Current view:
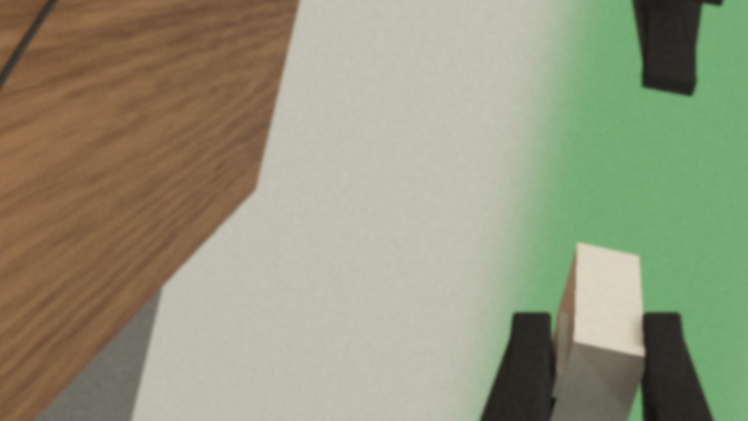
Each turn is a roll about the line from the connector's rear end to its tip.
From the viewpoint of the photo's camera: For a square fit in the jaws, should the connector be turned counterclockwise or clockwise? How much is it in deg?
15° counterclockwise

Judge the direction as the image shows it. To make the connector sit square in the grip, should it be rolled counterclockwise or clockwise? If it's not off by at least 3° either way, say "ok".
Counterclockwise
